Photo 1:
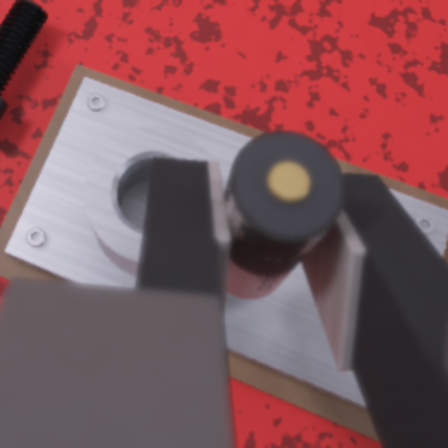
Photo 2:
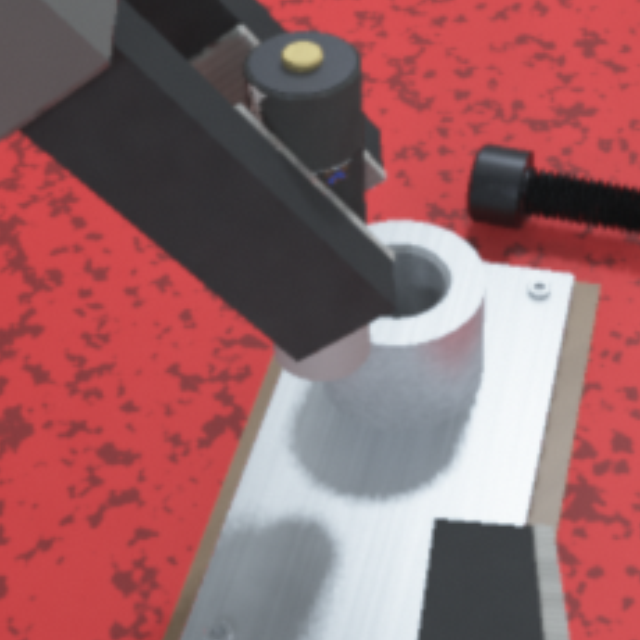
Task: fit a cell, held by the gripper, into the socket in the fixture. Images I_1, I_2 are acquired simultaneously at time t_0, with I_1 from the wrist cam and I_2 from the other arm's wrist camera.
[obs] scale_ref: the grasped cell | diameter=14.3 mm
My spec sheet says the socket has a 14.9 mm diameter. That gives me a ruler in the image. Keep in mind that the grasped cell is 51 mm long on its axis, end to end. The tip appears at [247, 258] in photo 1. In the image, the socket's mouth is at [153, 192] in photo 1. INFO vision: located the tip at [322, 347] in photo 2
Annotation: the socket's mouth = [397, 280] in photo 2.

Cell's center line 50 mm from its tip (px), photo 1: [287, 183]
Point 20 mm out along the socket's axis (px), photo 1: [153, 164]
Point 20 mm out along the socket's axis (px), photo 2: [393, 184]
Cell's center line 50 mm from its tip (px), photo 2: [302, 61]
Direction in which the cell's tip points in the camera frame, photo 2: [0.03, 0.71, 0.70]
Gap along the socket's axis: 0.55 cm
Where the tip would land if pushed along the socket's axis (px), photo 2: [324, 371]
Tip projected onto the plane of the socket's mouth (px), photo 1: [244, 263]

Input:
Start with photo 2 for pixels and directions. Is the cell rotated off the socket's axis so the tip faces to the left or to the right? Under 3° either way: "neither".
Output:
neither

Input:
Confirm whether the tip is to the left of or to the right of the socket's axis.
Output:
Left

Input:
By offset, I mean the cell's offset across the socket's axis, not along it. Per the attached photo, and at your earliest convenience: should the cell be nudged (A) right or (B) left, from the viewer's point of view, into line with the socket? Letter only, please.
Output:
A

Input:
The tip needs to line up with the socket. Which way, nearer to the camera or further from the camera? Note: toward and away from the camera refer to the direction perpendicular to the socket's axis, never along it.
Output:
Further

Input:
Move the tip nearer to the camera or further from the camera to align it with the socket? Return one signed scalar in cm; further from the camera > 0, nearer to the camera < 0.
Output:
1.81
